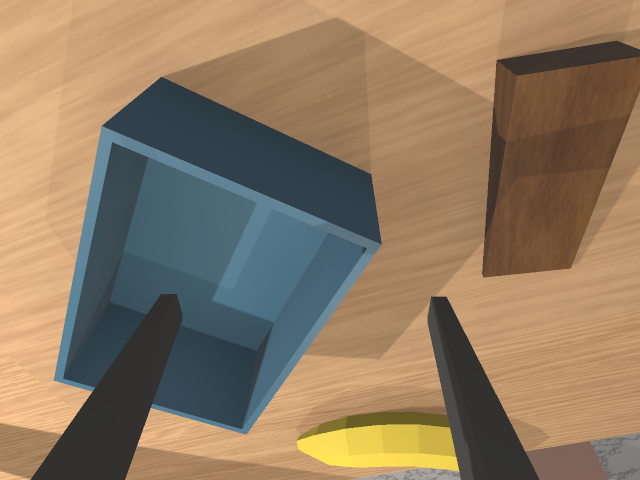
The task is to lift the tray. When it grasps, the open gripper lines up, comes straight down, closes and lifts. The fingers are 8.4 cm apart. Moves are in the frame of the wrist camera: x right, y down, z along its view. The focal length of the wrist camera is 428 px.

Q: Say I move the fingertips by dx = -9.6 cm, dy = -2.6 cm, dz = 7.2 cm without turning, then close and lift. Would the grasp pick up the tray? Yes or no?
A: Yes

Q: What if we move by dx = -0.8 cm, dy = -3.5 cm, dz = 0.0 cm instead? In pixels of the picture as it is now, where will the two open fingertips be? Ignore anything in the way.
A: (155, 200) and (404, 200)

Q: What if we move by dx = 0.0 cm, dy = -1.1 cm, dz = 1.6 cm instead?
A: (193, 268) and (418, 270)

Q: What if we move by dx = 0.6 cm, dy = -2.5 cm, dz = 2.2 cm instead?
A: (213, 232) and (430, 233)

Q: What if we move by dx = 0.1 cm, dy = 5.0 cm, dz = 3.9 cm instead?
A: (211, 407) and (407, 411)
